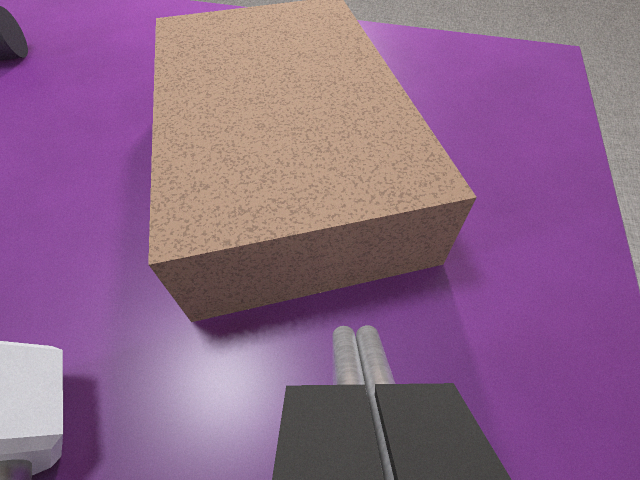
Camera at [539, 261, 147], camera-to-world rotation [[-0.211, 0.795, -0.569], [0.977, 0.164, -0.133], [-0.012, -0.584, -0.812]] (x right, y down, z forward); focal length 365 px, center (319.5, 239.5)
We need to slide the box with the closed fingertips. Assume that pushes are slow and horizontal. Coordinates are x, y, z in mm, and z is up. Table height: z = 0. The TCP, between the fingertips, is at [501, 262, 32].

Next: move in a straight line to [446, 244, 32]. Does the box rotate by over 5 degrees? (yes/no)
no
